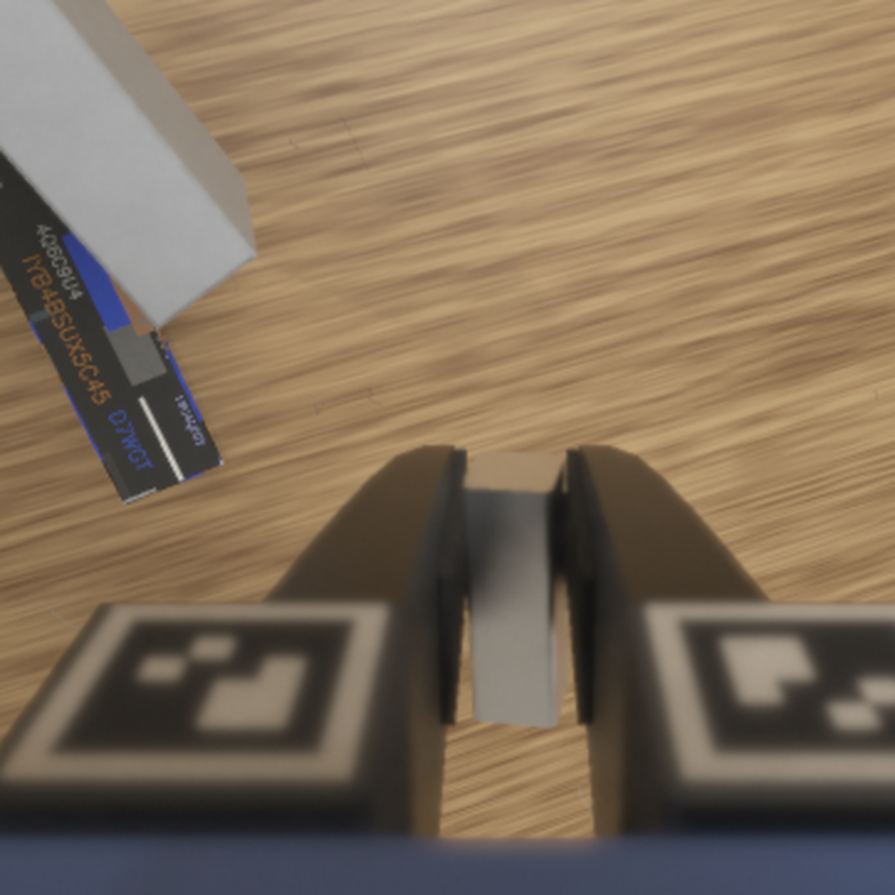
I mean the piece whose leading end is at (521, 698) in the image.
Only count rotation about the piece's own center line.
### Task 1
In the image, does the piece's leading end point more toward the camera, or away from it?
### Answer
away
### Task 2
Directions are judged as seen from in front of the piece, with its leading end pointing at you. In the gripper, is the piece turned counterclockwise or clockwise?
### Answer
counterclockwise
